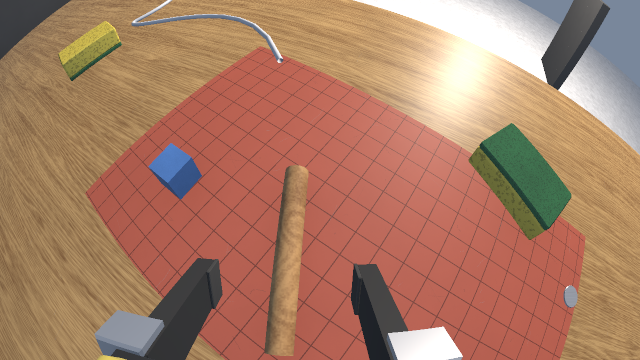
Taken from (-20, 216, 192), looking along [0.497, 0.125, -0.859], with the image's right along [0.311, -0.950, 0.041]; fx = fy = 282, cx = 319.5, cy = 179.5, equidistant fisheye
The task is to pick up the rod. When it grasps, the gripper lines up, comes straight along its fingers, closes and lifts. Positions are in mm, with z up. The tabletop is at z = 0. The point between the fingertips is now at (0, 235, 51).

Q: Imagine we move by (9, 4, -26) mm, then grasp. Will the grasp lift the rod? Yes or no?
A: No
